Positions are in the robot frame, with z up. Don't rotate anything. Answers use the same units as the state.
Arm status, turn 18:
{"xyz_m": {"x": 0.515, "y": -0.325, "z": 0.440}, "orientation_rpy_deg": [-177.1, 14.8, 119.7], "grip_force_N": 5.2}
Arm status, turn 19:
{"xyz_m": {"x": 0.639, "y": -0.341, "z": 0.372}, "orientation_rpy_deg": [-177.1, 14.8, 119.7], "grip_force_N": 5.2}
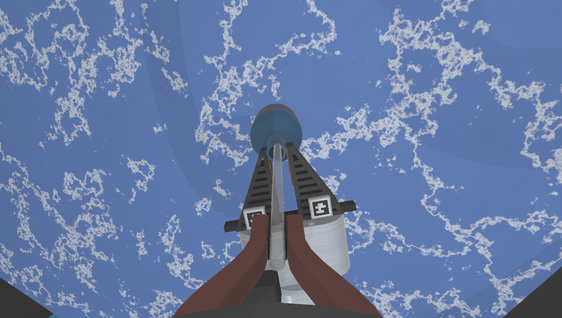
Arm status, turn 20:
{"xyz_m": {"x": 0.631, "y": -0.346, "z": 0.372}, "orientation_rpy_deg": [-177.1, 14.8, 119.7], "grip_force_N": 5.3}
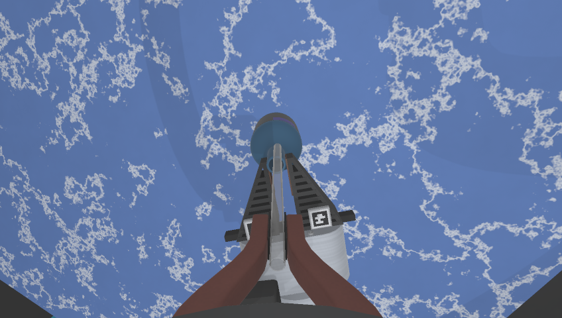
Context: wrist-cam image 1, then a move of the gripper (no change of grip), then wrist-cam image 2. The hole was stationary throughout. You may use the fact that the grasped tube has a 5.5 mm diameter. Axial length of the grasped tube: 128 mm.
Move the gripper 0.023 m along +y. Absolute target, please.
{"x": 0.631, "y": -0.323, "z": 0.372}
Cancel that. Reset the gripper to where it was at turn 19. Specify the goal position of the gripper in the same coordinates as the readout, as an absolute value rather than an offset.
{"x": 0.639, "y": -0.341, "z": 0.372}
